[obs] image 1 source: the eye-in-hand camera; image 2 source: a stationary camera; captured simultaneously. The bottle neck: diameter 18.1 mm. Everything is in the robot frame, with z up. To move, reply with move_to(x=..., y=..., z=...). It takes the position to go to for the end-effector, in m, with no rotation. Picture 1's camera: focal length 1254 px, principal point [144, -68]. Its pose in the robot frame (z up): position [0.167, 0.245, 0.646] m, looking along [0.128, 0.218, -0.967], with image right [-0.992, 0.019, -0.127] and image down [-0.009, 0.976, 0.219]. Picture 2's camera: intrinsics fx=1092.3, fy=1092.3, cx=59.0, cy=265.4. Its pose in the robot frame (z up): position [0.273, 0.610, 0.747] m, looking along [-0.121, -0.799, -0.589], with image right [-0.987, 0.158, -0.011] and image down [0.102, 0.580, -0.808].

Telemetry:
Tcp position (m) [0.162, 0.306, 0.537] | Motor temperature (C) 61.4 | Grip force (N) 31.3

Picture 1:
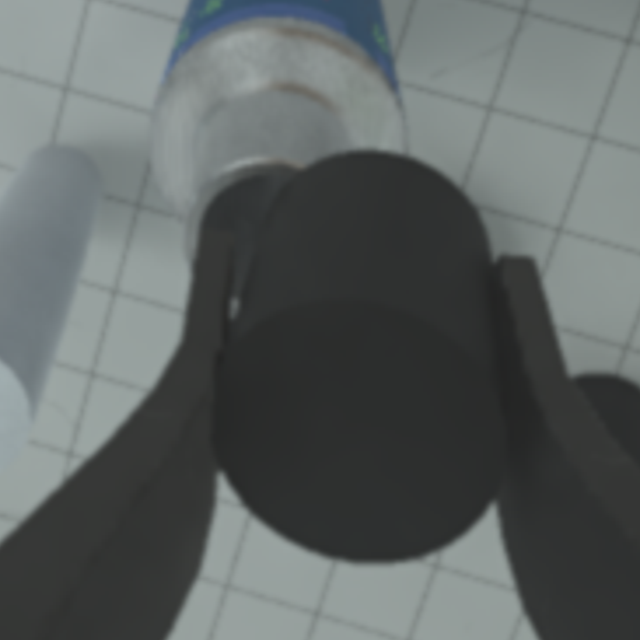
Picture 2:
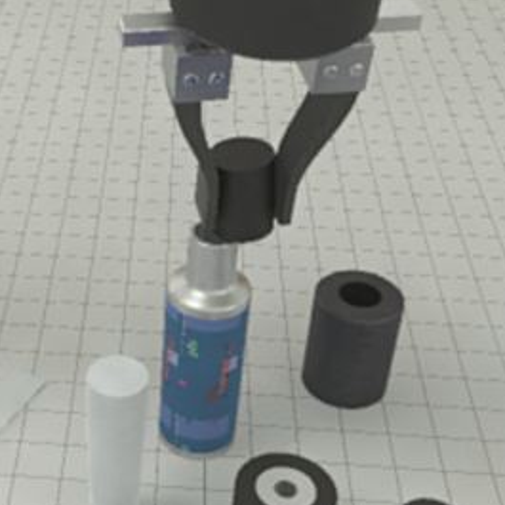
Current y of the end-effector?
0.306 m
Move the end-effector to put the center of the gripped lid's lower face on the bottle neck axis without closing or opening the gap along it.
move_to(x=0.172, y=0.306, z=0.537)
